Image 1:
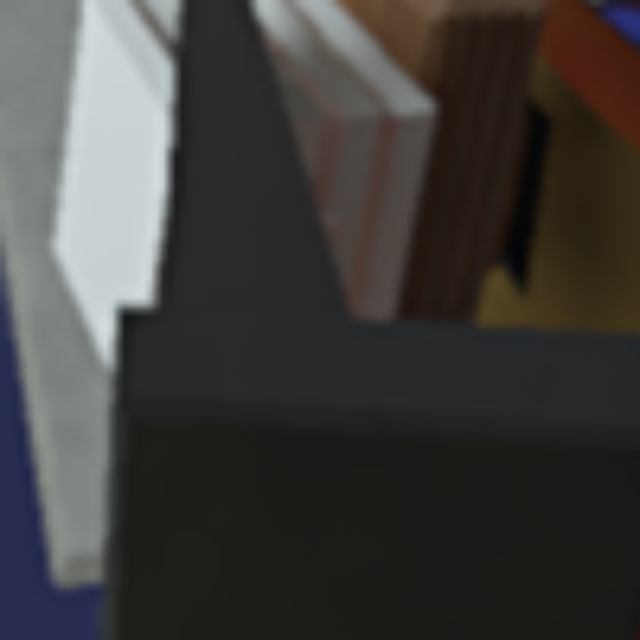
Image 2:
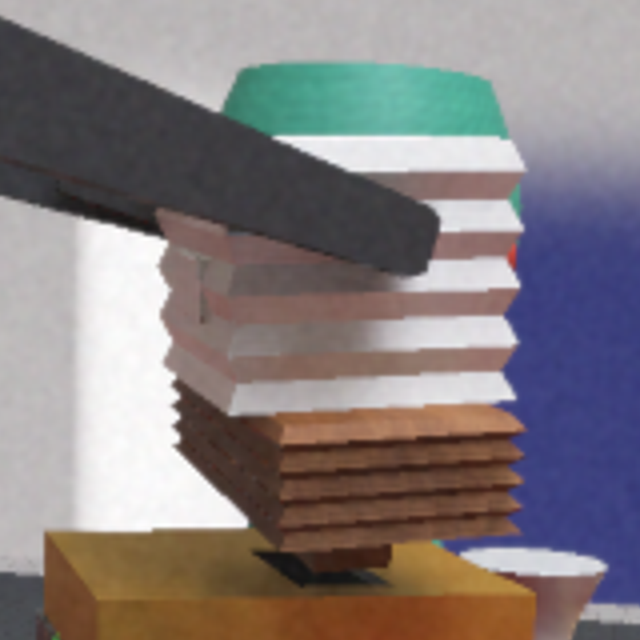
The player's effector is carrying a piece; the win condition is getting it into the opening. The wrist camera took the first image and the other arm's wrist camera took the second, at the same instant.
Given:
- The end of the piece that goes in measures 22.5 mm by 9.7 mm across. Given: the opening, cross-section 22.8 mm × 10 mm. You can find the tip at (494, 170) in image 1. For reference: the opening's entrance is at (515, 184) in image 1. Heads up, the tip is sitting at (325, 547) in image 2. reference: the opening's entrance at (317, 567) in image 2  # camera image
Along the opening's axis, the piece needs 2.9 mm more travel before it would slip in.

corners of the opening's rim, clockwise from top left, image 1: (507, 79), (548, 123), (522, 289), (485, 240)
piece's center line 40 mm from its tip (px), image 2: (325, 216)
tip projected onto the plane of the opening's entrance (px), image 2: (324, 570)
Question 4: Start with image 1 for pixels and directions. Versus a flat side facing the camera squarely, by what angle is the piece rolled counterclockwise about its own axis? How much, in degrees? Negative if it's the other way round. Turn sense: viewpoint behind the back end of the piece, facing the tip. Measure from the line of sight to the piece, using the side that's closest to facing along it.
-33.9
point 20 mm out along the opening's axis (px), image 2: (325, 408)
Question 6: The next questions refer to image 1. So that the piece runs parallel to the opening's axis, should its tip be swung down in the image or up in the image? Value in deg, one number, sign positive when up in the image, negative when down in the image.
1.4
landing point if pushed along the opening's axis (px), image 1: (516, 168)
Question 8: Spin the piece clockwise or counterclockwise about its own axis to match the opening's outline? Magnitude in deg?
0.0 deg
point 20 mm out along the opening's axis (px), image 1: (358, 199)
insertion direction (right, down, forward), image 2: [-0.05, 0.97, 0.25]
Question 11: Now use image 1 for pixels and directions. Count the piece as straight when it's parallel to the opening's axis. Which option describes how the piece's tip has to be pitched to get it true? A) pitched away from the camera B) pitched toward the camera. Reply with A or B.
B
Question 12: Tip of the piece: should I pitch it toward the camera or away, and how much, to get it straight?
Toward, 6.0°
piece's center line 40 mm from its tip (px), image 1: (181, 190)
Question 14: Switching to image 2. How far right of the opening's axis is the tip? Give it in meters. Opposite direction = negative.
0.0008
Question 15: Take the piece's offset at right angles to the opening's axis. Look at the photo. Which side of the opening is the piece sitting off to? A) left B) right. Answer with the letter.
B
